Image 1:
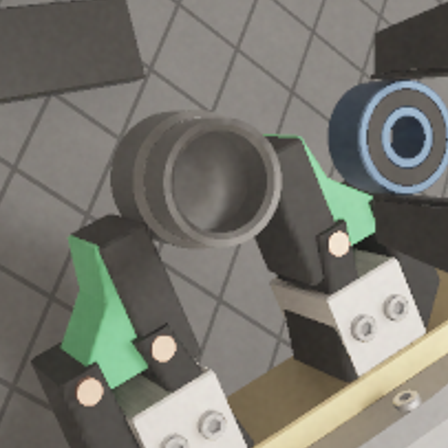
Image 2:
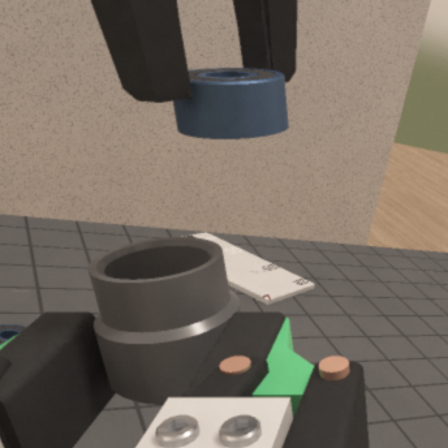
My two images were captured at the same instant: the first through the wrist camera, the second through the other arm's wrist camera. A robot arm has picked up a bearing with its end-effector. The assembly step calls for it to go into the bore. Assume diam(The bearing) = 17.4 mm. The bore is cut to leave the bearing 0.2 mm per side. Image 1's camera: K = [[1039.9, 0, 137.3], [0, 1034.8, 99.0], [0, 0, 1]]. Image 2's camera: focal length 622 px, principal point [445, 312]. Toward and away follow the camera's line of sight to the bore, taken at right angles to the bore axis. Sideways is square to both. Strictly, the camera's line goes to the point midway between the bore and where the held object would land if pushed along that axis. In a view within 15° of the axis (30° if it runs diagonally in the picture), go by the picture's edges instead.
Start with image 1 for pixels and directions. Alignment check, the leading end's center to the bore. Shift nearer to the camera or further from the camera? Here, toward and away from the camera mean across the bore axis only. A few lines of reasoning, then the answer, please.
Image 1: leading end at [374, 136], bore at [223, 181]
Image 2: leading end at [234, 127], bore at [157, 257]
Let g be the gap along the axis, d the offset away from image 1's camera, and s the offset downward in image 1
s ≈ -8.5 mm
In image 1 it looks 22.7 mm out along the axis: 0.43 g + 0.9 d + 0.05 s = 22.7
In image 2 it looks 19.0 mm out along the axis: 0.94 g - 0.27 d - 0.19 s = 19.0
Solving: g = 22.8 mm, d = 14.8 mm
Answer: nearer

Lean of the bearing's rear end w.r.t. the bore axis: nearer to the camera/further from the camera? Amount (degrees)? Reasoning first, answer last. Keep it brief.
If it were straight, the bearing would be seen about 34° from end-on
It's seen about 36° from end-on
Its rear end leans 36 - 34 = 2° further from the camera, so its leading end points nearer to the camera
Answer: further, 2 degrees
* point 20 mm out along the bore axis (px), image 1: [280, 187]
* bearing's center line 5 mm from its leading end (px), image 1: [394, 136]
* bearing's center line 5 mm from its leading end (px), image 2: [230, 95]
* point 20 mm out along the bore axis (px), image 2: [132, 144]
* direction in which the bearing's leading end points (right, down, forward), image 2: [-0.03, 0.88, 0.47]
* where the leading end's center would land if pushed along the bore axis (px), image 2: [253, 256]
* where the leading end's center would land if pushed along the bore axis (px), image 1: [301, 136]
